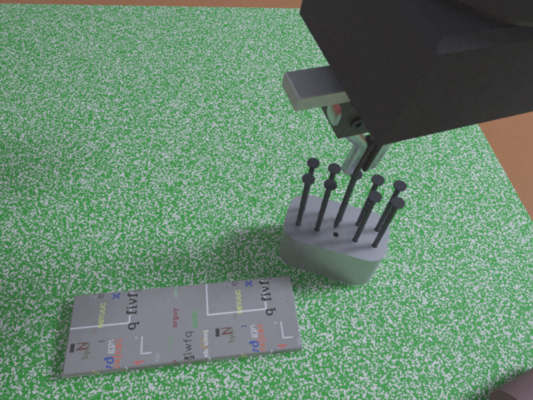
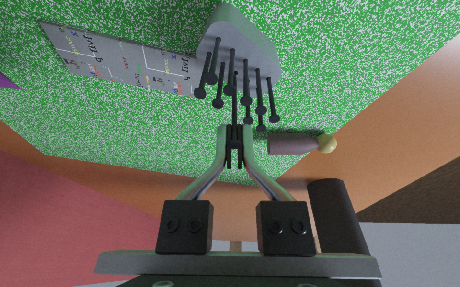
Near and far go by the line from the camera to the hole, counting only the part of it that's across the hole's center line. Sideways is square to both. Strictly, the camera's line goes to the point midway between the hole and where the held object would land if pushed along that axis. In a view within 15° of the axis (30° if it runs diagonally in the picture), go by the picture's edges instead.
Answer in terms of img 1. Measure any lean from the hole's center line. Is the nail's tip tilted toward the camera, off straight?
Yes.

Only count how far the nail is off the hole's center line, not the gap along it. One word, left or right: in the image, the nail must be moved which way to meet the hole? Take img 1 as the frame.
right

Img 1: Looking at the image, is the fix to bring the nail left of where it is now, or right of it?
The fix is to bring it right.

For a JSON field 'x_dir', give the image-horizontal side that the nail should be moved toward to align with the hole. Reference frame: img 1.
right
